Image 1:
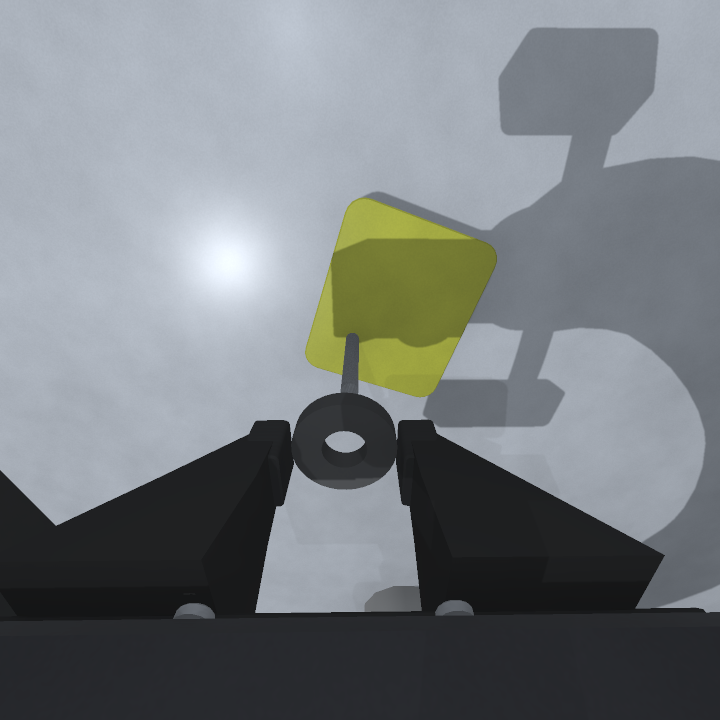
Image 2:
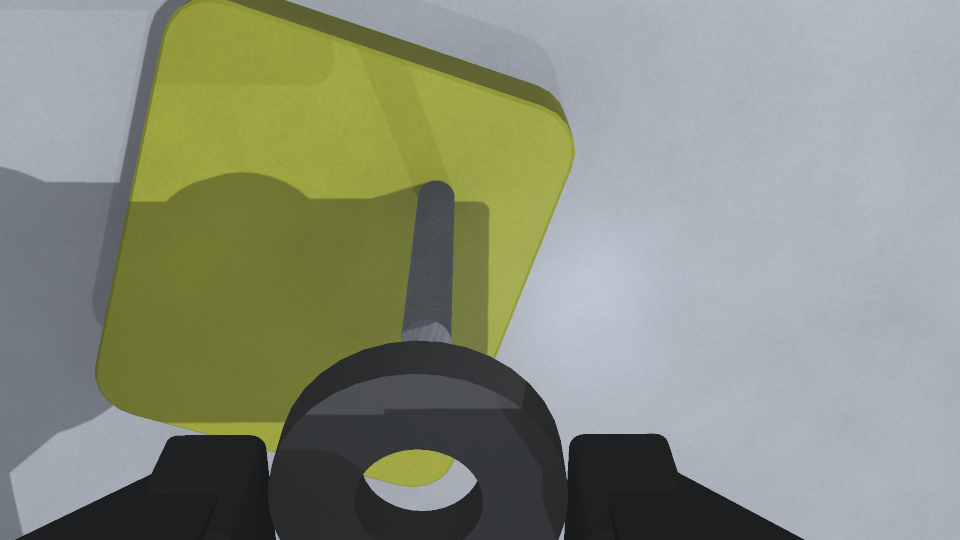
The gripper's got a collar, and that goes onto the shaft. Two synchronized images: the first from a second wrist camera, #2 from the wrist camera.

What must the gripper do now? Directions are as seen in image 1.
It's lined up and straight, so push it straight on.
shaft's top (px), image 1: [349, 391]
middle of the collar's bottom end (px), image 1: [345, 435]
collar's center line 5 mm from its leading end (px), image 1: [344, 446]
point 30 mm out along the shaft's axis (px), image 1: [346, 442]
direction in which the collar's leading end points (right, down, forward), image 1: [-0.02, -0.42, 0.91]
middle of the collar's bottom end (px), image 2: [421, 462]
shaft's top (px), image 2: [425, 342]
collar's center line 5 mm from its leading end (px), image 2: [419, 491]
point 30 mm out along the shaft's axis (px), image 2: [415, 482]
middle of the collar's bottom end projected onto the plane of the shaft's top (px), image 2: [429, 341]
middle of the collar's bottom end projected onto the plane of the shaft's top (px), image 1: [348, 391]
